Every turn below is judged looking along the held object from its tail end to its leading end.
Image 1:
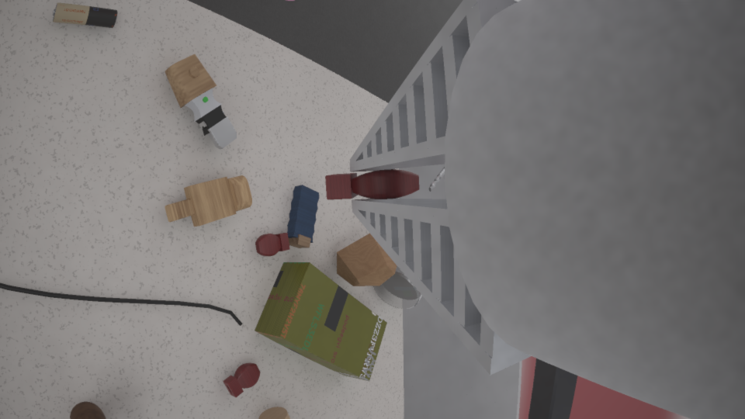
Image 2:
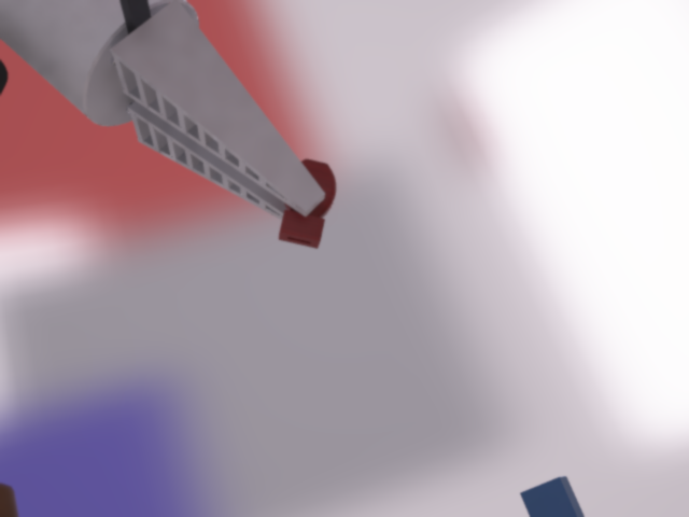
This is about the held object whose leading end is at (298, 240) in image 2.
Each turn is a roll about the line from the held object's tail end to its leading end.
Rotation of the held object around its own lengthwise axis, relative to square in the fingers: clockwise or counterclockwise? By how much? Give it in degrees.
3.2 degrees counterclockwise
